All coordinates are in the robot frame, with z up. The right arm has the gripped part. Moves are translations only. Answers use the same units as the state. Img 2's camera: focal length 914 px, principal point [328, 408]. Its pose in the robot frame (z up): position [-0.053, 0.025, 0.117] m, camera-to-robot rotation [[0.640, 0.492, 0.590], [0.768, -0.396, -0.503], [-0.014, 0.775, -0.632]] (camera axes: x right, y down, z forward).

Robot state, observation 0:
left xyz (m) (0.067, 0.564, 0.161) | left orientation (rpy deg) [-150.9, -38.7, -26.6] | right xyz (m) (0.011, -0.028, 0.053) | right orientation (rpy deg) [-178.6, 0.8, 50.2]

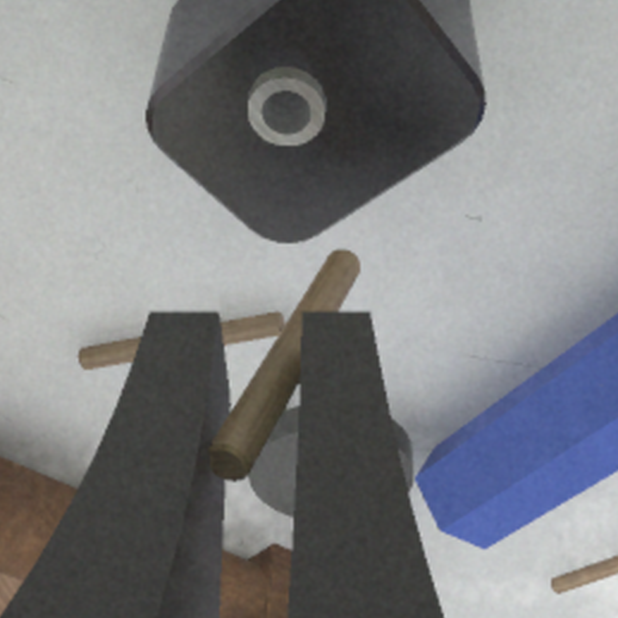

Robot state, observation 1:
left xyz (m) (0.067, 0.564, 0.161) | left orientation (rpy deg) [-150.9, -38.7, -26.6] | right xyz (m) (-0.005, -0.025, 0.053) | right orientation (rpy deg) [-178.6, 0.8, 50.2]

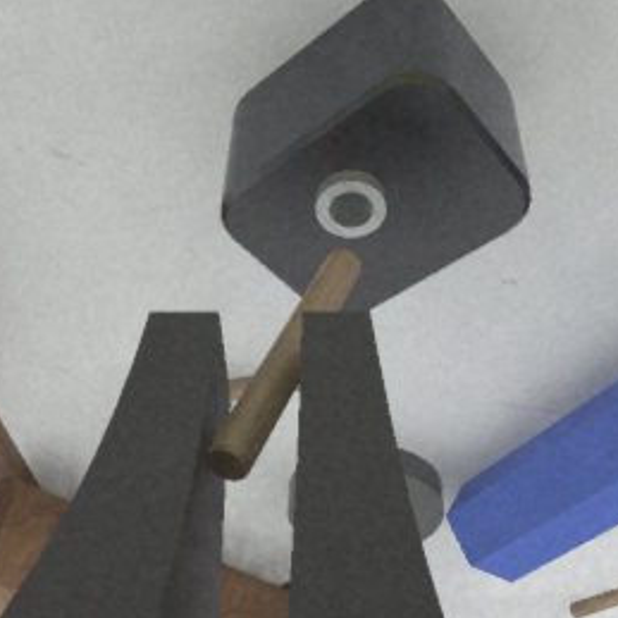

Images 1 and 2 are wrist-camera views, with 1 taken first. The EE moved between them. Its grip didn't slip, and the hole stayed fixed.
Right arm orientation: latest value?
[-178.6, 0.8, 50.2]
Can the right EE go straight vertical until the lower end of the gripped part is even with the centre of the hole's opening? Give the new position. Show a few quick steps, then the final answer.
Now at (-0.005, -0.025, 0.053)
Move by (0.000, 0.000, -0.008)
x: -0.005 + 0.000 = -0.005
y: -0.025 + 0.000 = -0.025
z: 0.053 - 0.008 = 0.045
Final answer: (-0.005, -0.025, 0.045)
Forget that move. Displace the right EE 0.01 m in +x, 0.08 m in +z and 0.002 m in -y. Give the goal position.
(0.005, -0.027, 0.133)
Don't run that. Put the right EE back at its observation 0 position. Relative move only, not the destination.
(0.016, -0.003, 0.000)
